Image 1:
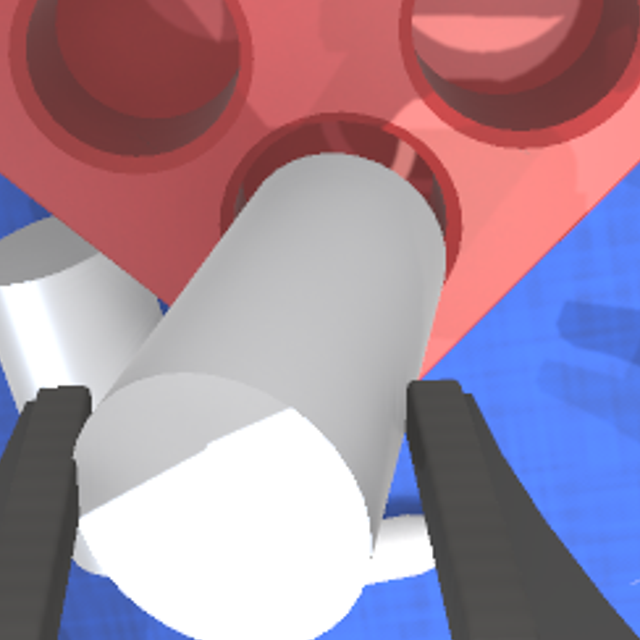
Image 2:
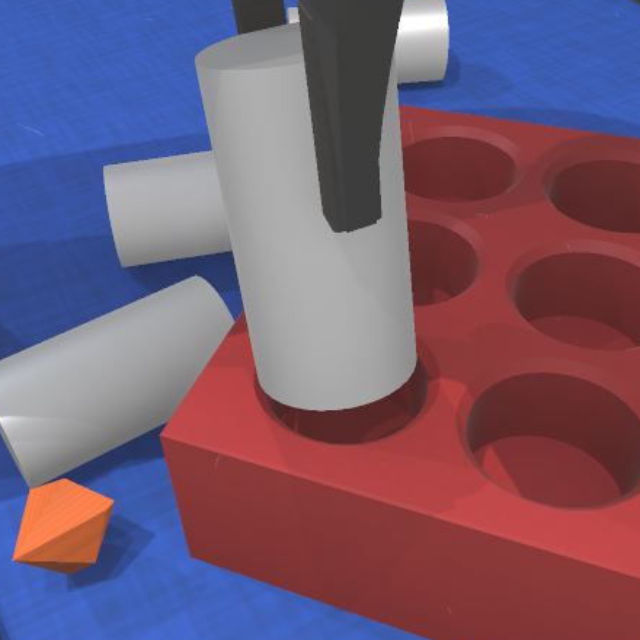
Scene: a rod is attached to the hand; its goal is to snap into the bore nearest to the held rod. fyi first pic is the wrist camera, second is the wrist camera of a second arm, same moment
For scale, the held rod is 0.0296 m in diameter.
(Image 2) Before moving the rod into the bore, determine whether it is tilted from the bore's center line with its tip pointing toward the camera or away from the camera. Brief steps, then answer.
If it were straight, the rod would be seen about 45° from end-on
It's seen about 58° from end-on
Its tail end leans 58 - 45 = 13° away from the camera, so its tip points toward the camera
=> toward

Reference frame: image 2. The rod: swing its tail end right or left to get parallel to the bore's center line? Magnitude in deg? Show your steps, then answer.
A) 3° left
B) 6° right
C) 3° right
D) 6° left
Tip at [336, 363]
50 mm back along its center line: [299, 89]
If it were straight, that would be at [332, 114]
The difference has a component of 35.0 px left
At about 6.77 px/mm, that's 35.0 / 6.77 = 5.2 mm
Its tail end leans asin(5.2 / 50) = 6° that way, so its tip points right
=> B

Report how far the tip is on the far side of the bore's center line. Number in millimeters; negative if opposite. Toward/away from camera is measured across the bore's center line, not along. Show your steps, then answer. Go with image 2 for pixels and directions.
Image 2: tip at [336, 363], bore at [346, 374]
Image 1: tip at [341, 250], bore at [340, 227]
Let g be the gap along the axis, d the offset away from image 2's camera, and s the offset to the right in image 2
s ≈ -1.8 mm
In image 2 it looks 2.0 mm out along the axis: 0.7 g + 0.71 d + 0.01 s = 2.0
In image 1 it looks 0.0 mm across the axis (right is positive): -0.91 d + 0.41 s = 0.0
Solving: g = 3.7 mm, d = -0.8 mm
=> -0.8
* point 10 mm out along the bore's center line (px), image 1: [341, 257]
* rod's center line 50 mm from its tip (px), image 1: [236, 468]
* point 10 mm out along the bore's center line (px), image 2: [345, 335]
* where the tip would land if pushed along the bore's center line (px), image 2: [336, 377]
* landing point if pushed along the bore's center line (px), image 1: [340, 240]
